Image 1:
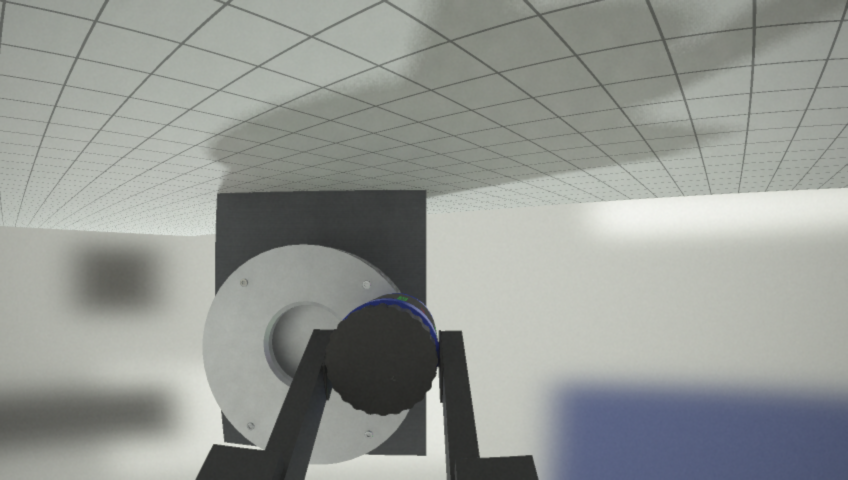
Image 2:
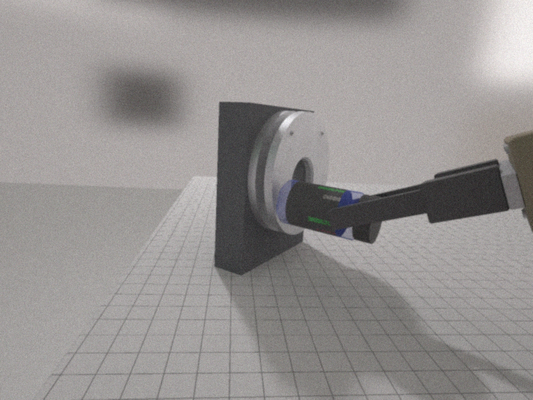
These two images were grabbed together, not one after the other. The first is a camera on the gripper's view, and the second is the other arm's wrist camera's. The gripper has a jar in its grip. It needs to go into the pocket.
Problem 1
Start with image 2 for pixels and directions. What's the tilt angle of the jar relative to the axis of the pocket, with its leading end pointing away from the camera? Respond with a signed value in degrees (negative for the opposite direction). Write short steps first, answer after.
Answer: If it were straight, the jar would be seen about 62° from end-on
It's seen about 63° from end-on
Its rear end leans 63 - 62 = 1° away from the camera, so its leading end points toward the camera
Final answer: -1
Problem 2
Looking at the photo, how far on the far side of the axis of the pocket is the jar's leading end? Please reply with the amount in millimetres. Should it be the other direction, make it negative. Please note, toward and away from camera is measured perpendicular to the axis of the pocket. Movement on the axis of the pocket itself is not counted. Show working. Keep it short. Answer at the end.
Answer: Image 2: leading end at (286, 201), pocket at (302, 181)
Image 1: leading end at (396, 331), pocket at (307, 347)
Let g be the gap along the axis, d the offset away from image 2's camera, and s the offset downward in image 2
s ≈ 18.8 mm
In image 2 it looks -10.6 mm out along the axis: 0.9 g + 0.43 d - 0.01 s = -10.6
In image 1 it looks 17.7 mm across the axis (down is positive): -0.74 d - 0.67 s = 17.7
Solving: g = 8.0 mm, d = -40.9 mm
Final answer: -40.9
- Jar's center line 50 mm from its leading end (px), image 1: (387, 349)
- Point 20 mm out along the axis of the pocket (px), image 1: (295, 355)
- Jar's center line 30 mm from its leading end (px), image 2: (320, 208)
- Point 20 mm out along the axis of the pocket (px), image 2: (323, 184)
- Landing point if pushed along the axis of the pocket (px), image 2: (277, 199)
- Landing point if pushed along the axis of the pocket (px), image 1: (397, 329)
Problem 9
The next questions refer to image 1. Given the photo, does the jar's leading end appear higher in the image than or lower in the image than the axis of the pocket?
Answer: Higher
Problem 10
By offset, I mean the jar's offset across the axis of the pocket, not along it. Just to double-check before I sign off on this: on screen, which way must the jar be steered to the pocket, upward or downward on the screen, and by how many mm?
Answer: Downward, 9.9 mm
